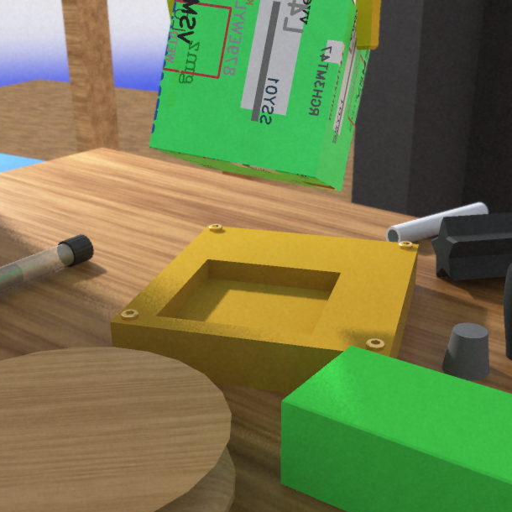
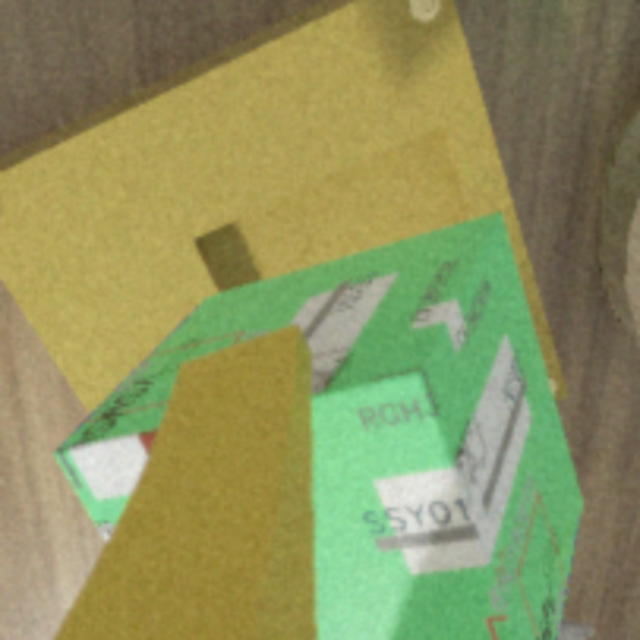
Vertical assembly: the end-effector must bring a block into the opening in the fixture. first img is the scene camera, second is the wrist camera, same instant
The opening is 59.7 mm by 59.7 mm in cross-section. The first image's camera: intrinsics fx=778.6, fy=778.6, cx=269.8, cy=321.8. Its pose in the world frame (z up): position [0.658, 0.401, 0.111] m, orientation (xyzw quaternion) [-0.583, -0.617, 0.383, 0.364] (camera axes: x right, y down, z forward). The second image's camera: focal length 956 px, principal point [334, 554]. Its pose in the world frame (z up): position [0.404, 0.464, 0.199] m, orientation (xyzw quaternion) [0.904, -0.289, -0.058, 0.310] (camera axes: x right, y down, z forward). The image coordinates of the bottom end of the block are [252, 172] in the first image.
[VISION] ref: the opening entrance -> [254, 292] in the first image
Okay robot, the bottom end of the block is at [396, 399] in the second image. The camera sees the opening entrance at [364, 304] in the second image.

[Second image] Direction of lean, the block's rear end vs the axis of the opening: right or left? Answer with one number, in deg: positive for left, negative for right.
21

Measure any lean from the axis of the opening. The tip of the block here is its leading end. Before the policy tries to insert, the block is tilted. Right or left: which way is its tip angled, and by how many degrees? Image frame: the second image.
Right, 21 degrees
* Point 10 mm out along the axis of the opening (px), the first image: [253, 269]
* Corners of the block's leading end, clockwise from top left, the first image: [148, 147], [315, 178], [340, 192], [202, 167]
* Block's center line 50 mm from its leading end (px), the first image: [278, 34]
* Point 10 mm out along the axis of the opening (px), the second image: [368, 321]
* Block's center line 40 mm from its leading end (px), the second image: [335, 517]
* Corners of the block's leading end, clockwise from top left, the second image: [207, 295], [501, 210], [583, 501], [319, 539]
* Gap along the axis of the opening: 49.6 mm
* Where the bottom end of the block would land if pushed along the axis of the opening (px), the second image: [370, 301]
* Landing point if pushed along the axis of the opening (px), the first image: [253, 294]

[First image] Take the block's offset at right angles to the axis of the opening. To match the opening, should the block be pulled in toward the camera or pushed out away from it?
Pushed out

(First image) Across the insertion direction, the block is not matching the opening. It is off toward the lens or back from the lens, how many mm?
Toward the lens, 1.4 mm.
